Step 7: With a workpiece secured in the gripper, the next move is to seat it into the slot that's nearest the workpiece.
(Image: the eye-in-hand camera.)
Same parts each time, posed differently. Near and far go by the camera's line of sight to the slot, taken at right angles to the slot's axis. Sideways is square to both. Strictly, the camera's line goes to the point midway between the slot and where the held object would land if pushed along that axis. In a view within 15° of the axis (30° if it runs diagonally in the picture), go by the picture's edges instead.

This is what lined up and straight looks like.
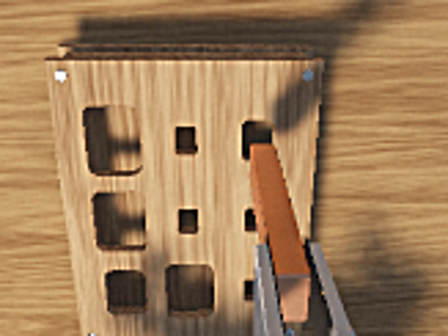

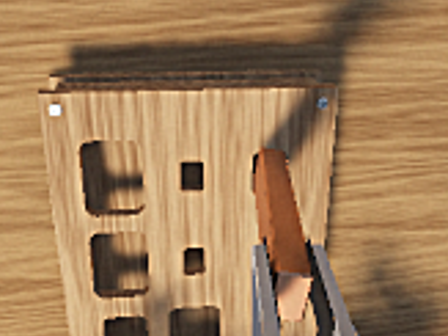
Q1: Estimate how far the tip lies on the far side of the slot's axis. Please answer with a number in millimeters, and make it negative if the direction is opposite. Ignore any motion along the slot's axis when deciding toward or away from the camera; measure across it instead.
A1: -3

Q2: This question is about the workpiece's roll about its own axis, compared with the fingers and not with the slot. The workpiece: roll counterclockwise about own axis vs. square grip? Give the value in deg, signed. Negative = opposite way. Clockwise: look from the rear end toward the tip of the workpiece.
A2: -9
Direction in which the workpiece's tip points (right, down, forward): [-0.02, -0.42, 0.91]
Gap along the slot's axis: 1 mm

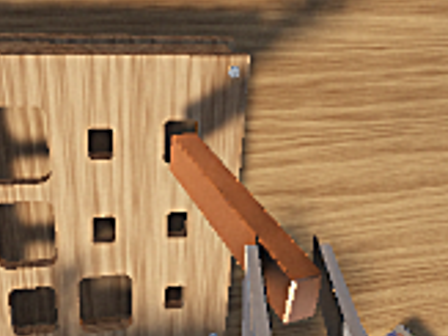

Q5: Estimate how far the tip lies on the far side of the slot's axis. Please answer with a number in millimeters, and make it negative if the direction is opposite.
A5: -2

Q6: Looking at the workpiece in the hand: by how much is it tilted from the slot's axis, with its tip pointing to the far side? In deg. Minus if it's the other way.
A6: -7

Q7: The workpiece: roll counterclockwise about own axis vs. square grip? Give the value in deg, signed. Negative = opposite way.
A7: -6
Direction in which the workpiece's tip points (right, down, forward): [-0.45, -0.49, 0.75]
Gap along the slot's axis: 11 mm

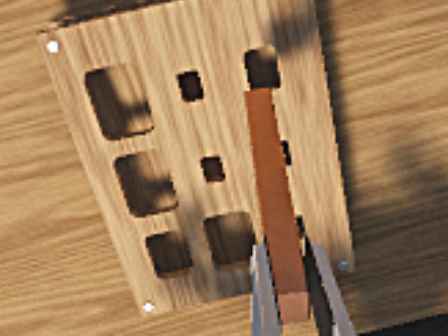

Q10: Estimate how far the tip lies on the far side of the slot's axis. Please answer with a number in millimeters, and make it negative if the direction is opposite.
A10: +3

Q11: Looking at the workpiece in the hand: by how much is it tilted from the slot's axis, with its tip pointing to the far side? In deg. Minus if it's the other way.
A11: -20

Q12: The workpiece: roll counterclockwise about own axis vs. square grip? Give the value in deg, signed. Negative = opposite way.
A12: +8
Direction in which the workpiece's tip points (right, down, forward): [-0.08, -0.73, 0.68]

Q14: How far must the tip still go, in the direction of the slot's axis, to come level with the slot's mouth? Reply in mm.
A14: Can't tell exactly from this far: roughly 23 to 47 mm. A closer look would help.

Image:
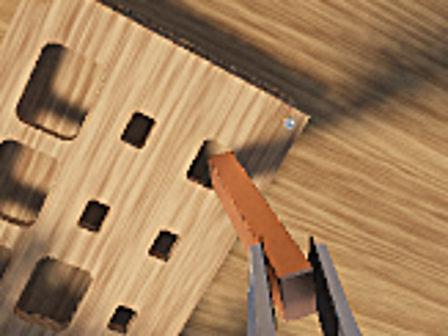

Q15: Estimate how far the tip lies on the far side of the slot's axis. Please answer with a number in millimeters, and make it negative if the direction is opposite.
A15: +3

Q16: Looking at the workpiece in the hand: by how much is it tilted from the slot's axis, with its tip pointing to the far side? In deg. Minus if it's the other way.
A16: -4

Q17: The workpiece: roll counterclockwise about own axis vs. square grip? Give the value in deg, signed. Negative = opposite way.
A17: +10
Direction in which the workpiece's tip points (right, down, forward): [-0.26, -0.39, 0.88]

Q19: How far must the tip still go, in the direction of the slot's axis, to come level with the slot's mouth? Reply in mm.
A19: Can't tell exactly from this far: roughly 0 to 18 mm. A closer look would help.

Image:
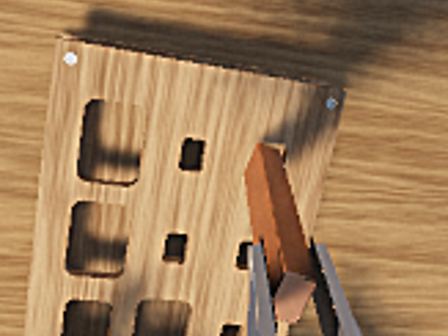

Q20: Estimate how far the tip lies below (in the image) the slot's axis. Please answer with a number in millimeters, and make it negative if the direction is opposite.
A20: -2

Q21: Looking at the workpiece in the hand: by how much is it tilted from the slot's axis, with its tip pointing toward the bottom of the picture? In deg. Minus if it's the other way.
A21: -8

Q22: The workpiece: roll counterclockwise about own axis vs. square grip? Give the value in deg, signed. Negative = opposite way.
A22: -20
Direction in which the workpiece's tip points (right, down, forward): [-0.05, -0.44, 0.90]

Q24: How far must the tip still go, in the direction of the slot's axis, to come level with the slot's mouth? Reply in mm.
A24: Can't tell exactly from this far: roughly 0 to 19 mm. A closer look would help.
